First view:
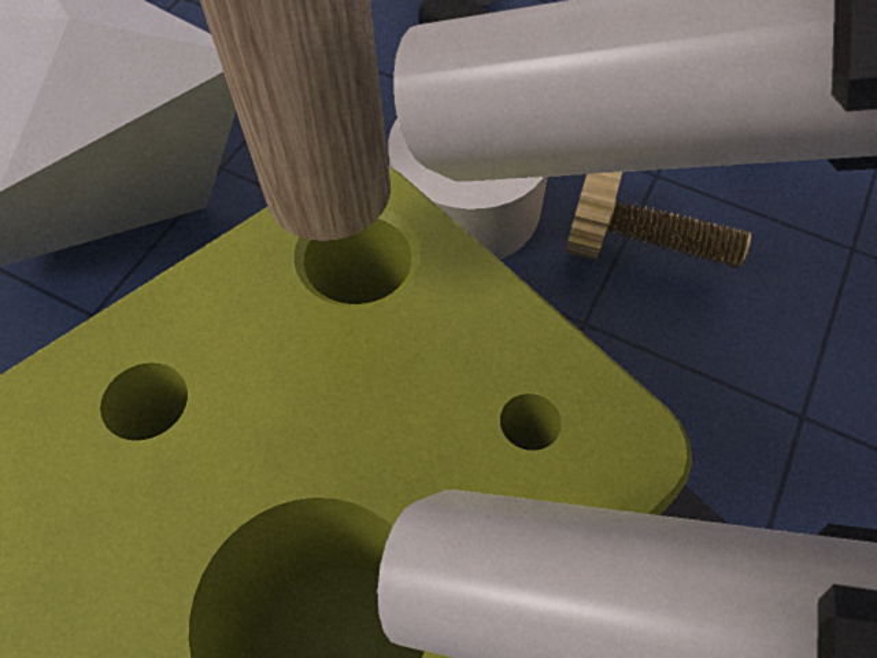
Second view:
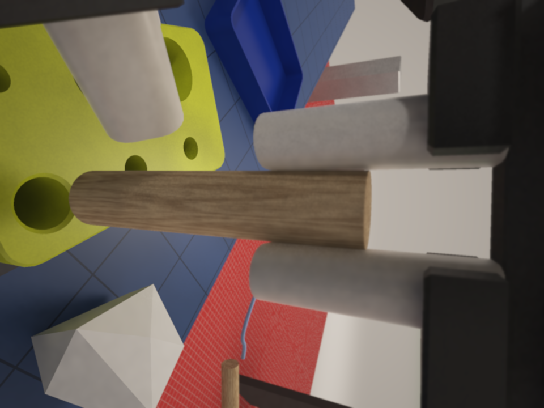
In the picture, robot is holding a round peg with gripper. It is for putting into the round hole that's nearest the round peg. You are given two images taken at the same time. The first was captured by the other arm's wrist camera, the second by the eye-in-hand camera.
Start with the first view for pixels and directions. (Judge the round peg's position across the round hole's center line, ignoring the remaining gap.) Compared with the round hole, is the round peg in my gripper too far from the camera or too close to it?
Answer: It's too close to the camera.
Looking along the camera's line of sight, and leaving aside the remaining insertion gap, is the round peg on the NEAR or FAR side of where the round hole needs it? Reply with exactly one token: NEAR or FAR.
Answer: NEAR
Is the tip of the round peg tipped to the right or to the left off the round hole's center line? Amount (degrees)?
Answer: 2 degrees right
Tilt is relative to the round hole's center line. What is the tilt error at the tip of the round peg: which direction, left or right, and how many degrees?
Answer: Right, 2°
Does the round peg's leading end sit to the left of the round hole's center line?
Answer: yes
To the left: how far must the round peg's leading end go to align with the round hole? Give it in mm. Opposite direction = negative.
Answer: -3.0
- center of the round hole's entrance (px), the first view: (357, 253)
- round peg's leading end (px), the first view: (328, 190)
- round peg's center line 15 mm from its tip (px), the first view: (312, 116)
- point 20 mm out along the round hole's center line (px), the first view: (347, 176)
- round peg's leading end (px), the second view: (95, 197)
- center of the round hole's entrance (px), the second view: (46, 203)
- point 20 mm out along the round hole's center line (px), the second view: (83, 205)
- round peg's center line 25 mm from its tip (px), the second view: (152, 200)
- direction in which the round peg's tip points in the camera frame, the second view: [-0.93, -0.04, 0.38]
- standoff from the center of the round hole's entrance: 20.9 mm
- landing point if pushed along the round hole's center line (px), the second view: (57, 196)
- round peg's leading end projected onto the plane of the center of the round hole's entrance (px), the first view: (341, 270)
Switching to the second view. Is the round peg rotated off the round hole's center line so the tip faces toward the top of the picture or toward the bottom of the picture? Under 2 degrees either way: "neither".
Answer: neither
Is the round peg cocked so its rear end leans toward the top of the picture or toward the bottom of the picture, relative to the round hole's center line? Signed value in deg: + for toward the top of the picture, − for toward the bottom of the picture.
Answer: 0
